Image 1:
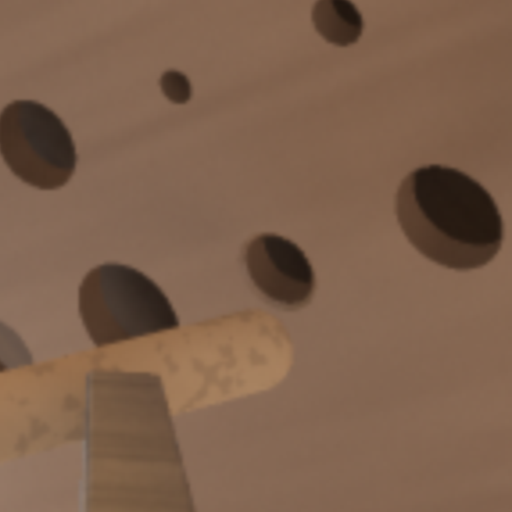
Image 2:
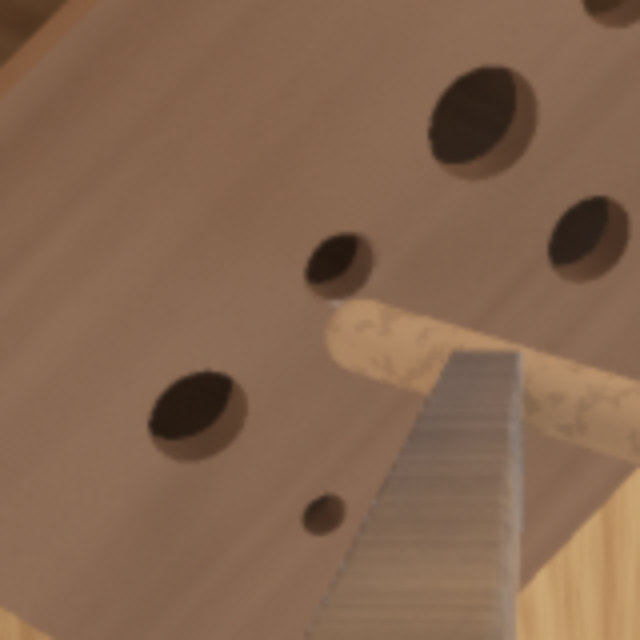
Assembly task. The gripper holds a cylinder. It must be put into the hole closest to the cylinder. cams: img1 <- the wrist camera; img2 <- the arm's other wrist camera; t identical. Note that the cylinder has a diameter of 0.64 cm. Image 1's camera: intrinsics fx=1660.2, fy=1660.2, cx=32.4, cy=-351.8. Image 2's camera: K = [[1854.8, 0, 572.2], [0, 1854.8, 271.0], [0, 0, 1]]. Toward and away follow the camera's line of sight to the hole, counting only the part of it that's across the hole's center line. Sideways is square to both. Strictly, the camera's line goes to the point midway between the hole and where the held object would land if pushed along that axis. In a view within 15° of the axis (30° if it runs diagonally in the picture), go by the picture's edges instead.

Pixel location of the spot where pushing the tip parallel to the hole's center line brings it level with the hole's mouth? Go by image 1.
(326, 288)
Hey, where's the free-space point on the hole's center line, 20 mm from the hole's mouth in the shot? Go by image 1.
(175, 394)
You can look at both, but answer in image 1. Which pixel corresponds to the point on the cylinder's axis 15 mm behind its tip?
(132, 382)
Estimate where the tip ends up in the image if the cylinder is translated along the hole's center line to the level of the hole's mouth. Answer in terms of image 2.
(293, 284)
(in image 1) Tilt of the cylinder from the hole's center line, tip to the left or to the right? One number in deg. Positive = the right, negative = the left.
+29
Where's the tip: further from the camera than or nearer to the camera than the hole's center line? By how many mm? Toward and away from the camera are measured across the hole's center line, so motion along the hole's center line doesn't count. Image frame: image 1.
2.5 mm nearer
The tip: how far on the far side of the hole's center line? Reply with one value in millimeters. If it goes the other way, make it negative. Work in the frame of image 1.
-2.5
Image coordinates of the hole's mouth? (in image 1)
(277, 271)
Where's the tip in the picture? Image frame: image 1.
(285, 341)
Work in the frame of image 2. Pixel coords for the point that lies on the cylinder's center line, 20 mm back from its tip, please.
(530, 388)
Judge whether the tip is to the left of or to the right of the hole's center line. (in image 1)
Right
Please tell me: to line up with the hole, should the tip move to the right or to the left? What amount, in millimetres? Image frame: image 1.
4.2 mm left
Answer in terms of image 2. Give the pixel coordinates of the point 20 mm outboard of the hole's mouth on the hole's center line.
(436, 365)
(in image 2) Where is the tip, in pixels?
(332, 326)
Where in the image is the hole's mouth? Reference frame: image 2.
(342, 269)
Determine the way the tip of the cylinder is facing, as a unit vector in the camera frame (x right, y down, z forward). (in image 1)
[0.90, -0.05, 0.43]
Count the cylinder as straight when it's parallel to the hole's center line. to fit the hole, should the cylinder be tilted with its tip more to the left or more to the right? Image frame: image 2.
right
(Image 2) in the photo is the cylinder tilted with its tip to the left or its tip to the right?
left
